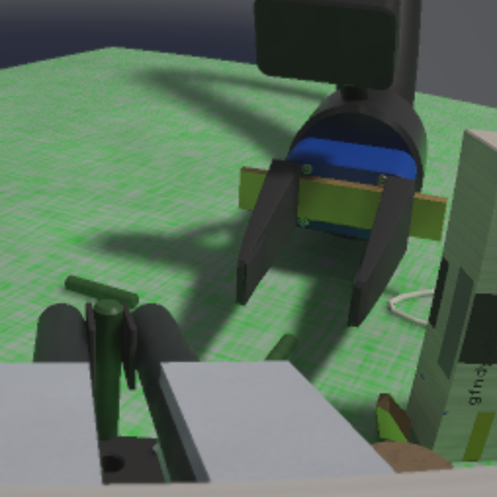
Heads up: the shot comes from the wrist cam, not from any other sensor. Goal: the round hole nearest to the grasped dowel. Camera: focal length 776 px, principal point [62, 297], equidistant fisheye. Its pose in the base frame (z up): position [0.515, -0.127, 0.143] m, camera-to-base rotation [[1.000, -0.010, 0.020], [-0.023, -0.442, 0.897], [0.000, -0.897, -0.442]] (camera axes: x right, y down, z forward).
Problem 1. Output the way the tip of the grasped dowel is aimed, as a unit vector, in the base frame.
[0.00, 0.00, -1.00]
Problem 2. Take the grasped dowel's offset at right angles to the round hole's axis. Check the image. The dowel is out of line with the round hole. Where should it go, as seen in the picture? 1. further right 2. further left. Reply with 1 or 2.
1
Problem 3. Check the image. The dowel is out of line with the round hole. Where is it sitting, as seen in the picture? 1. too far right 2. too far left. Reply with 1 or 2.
2
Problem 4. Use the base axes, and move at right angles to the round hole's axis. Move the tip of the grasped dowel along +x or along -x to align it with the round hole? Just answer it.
+x
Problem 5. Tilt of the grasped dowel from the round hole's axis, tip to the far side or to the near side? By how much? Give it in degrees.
0 degrees
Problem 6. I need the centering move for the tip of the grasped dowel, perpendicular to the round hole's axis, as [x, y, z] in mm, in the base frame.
[1.4, 0.2, 0.0]
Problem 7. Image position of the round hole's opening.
[108, 462]
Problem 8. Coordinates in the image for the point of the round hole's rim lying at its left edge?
[94, 462]
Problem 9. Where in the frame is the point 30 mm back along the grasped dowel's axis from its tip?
[107, 319]
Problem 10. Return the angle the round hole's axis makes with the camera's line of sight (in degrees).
52 degrees
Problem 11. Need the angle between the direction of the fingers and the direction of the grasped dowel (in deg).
75 degrees
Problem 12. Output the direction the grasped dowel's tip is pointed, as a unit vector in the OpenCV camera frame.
[0.00, 0.90, 0.44]
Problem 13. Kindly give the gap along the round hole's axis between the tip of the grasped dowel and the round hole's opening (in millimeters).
8.3 mm
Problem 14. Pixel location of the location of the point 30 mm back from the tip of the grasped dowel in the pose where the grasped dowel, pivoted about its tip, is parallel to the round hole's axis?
[107, 319]
